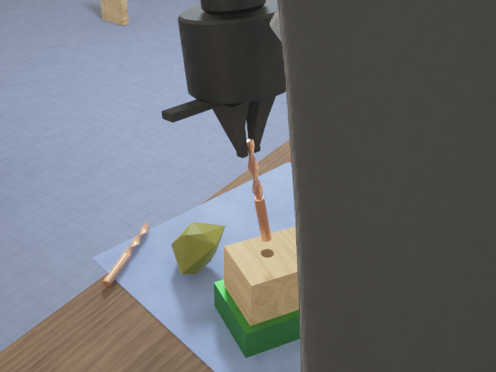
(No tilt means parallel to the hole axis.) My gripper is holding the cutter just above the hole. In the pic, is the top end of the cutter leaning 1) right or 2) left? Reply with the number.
2
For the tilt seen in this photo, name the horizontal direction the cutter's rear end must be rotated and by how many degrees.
Right, 11°
